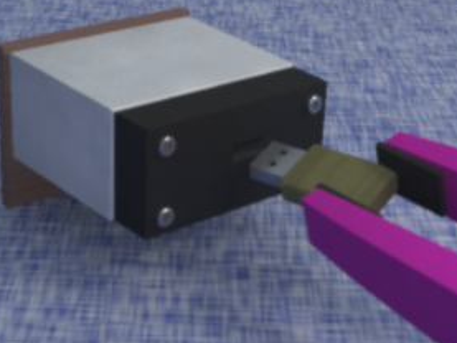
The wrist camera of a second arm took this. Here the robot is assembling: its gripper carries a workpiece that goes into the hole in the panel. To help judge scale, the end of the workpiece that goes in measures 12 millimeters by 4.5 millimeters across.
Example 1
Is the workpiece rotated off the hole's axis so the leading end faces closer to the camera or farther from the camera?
closer

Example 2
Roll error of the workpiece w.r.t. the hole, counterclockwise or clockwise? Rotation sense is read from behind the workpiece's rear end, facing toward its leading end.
counterclockwise

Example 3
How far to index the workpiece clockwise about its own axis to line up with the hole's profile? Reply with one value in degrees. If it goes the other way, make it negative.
16.9

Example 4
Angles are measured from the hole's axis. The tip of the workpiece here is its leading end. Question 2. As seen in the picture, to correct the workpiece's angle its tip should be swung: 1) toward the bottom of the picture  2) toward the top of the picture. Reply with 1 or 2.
2

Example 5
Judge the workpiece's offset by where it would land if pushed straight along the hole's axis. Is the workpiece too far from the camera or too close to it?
Too far from the camera, by 2 mm.
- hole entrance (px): x=251, y=148
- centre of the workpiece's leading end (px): x=261, y=159
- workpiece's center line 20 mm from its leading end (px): x=324, y=179
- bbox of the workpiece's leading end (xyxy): [248, 140, 274, 178]
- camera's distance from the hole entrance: 34.2 cm
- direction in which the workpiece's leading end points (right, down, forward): [-0.85, -0.27, 0.45]
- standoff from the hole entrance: 3 mm
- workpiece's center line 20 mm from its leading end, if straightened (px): x=311, y=185
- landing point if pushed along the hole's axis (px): x=253, y=154
